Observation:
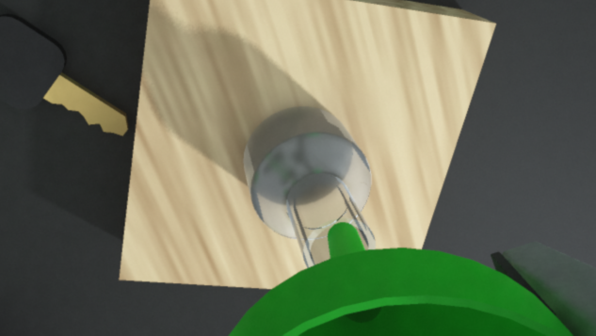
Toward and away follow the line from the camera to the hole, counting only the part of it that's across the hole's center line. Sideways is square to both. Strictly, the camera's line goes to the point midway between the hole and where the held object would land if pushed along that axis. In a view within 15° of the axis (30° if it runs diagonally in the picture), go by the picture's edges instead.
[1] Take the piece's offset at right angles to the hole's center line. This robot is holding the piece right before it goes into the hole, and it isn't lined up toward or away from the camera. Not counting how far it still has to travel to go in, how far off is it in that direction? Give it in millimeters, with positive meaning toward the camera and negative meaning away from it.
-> +3.7 mm
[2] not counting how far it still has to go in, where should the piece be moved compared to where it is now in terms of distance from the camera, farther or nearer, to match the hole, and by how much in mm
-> farther, 3.7 mm
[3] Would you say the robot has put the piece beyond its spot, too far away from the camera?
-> No
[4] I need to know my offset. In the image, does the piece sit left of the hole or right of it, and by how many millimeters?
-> Right of it, 1.9 mm
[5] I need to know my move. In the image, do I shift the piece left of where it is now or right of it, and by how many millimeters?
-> Left of it, 1.9 mm
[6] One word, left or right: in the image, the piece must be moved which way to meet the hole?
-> left
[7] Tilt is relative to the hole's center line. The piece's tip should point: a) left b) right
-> a
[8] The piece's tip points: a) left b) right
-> b
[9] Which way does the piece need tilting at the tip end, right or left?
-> Left
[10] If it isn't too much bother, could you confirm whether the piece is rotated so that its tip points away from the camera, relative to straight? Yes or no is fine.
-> Yes
